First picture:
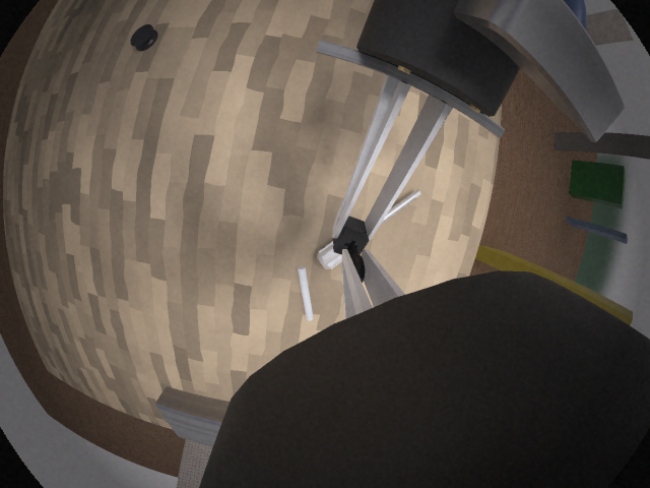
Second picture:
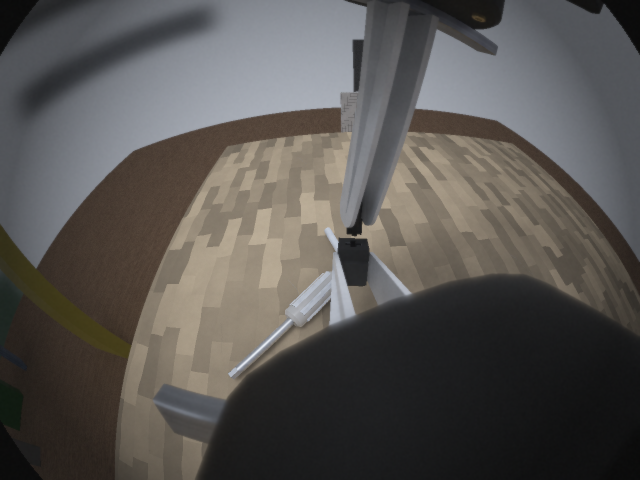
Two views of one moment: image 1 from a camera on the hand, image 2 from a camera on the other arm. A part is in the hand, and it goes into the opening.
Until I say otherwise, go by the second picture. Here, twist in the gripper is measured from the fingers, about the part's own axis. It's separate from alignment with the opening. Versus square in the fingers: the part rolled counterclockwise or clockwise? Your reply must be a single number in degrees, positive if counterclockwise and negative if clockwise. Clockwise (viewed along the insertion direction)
-21.7
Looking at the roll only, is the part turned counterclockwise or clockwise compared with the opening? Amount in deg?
0.0°
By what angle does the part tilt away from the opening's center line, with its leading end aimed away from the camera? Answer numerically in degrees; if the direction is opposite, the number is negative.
0.0
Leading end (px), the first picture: (352, 252)
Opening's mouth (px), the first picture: (351, 246)
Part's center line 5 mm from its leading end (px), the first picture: (352, 258)
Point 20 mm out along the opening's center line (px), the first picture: (354, 268)
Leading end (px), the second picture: (353, 233)
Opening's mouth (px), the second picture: (353, 243)
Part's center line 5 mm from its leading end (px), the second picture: (354, 225)
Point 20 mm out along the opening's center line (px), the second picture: (354, 209)
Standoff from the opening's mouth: 6.0 mm
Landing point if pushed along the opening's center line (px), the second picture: (353, 243)
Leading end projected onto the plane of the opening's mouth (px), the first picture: (351, 246)
